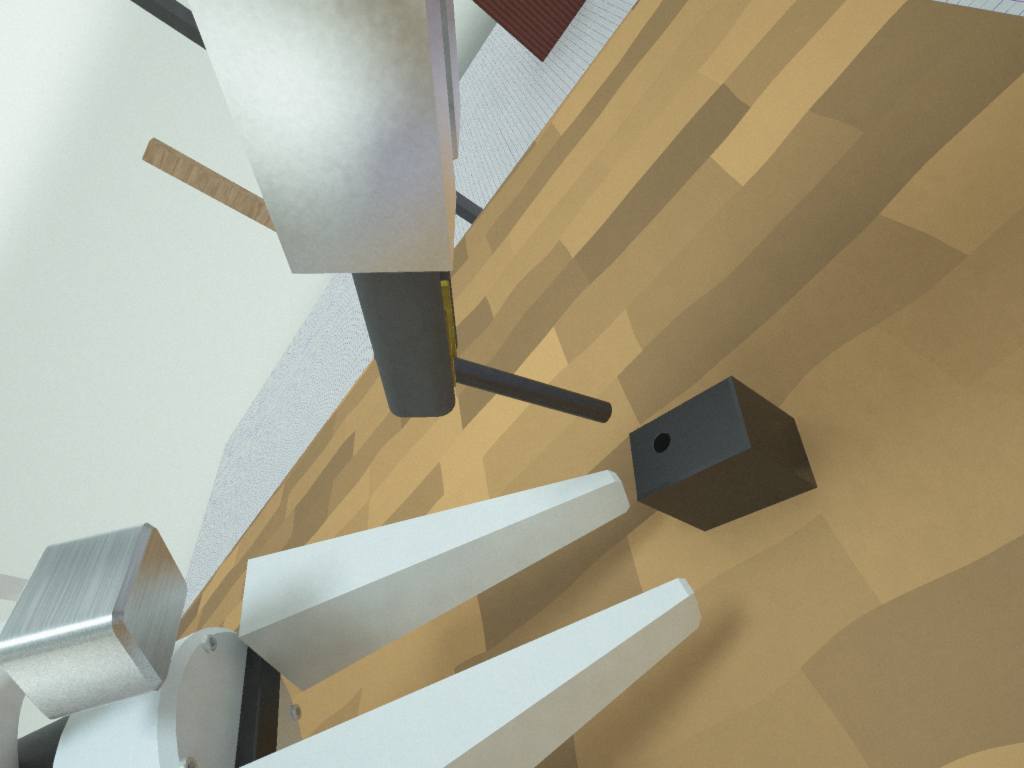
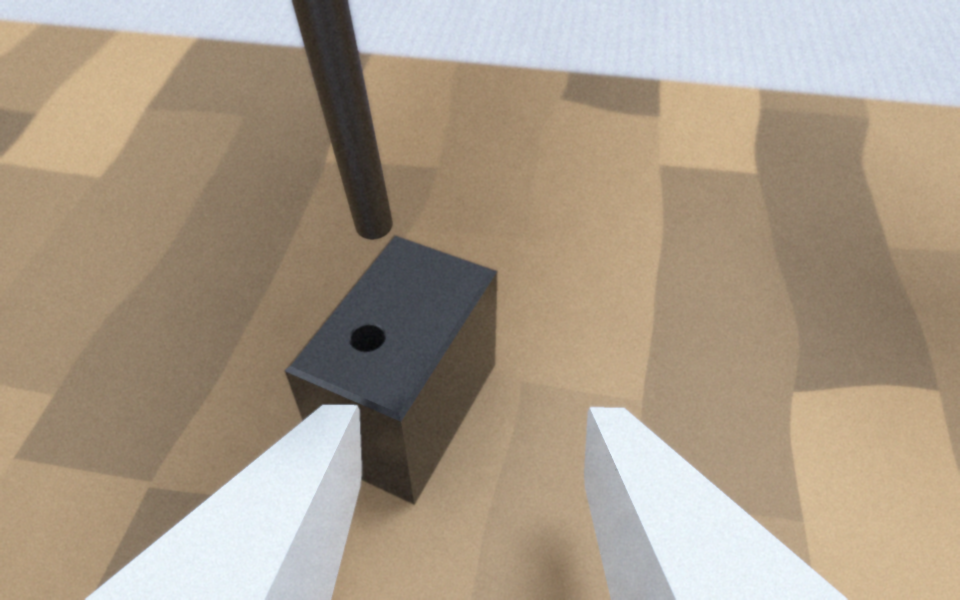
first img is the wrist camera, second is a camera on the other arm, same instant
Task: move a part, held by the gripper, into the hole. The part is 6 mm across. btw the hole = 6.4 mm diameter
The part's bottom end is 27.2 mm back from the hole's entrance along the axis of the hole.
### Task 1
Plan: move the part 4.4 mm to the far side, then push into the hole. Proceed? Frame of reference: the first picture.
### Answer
No. Tilt the part's back end 10° toward the top of the picture and 4° to the near side, pivoting on its leading end. Then make that move, and slide it straight in.
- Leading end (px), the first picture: (605, 412)
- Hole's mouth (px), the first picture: (661, 442)
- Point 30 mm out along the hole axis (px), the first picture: (590, 404)
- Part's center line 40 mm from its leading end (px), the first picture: (473, 374)
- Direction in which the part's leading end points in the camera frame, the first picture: [0.87, 0.25, 0.41]
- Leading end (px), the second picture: (374, 225)
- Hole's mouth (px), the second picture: (367, 337)
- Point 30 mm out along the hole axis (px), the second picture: (343, 217)
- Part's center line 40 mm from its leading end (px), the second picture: (321, 7)
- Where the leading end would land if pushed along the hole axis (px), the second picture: (390, 332)
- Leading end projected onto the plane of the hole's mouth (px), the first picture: (670, 447)
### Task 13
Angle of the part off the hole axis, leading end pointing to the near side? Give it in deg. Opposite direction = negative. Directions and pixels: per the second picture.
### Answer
-11
